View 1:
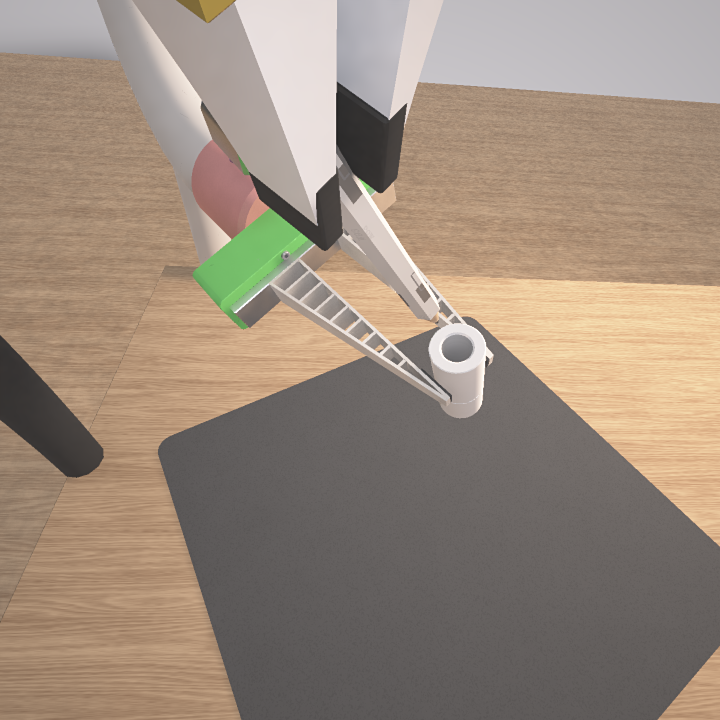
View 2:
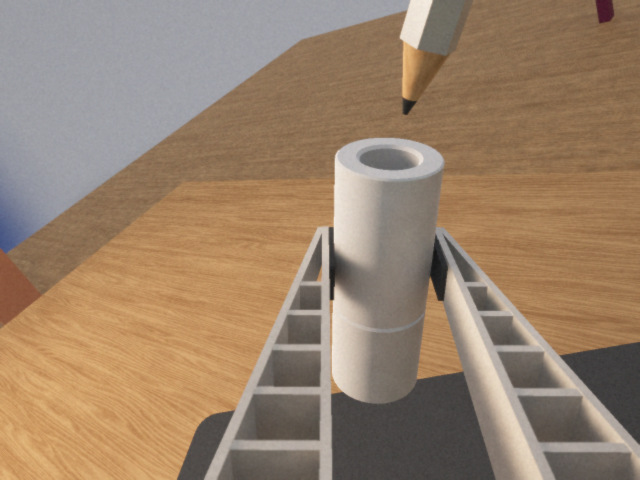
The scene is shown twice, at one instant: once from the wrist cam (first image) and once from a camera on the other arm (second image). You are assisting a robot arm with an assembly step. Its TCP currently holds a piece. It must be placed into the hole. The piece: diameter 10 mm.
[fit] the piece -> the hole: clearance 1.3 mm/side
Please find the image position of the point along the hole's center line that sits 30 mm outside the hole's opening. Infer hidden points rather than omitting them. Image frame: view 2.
(400,2)
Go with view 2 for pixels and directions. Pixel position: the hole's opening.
(389,156)
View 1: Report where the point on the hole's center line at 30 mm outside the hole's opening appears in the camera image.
(454,308)
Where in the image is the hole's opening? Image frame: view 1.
(456,347)
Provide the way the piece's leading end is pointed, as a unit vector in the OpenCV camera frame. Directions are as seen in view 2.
[-0.21, 0.78, 0.59]
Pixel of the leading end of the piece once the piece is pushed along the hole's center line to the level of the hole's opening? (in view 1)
(439,336)
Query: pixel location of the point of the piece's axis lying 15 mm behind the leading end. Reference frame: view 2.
(431,32)
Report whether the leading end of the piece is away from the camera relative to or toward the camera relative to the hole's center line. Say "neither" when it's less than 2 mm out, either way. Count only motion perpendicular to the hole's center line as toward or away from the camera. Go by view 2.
toward
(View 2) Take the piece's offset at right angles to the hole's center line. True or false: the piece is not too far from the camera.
True
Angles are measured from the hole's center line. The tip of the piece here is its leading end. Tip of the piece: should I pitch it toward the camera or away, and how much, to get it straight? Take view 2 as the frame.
Toward, 4°
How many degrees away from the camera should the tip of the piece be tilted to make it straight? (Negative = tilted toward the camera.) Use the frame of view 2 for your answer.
-4°
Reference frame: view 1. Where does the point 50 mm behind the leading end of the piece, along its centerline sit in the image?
(387,254)
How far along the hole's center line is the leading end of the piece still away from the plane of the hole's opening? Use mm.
12 mm
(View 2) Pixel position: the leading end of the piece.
(405,113)
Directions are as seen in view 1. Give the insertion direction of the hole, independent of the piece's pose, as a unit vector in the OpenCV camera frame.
[0.24, 0.41, 0.88]
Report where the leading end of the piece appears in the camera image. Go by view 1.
(437,322)
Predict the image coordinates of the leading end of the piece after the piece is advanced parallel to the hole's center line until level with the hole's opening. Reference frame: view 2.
(400,173)
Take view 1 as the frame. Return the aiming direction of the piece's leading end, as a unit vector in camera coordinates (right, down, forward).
[0.44, 0.32, 0.84]
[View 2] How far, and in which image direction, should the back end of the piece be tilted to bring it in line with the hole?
13° to the left
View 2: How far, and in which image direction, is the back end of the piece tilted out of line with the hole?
13° to the right
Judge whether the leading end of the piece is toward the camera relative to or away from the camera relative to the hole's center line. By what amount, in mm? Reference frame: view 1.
away, 6 mm
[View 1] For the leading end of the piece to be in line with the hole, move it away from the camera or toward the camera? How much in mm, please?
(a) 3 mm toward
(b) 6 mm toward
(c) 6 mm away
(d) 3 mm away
b
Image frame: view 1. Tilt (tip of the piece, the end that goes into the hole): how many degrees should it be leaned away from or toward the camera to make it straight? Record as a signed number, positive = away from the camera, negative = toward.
-4°
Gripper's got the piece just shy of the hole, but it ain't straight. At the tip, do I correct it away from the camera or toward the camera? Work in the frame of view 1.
Toward
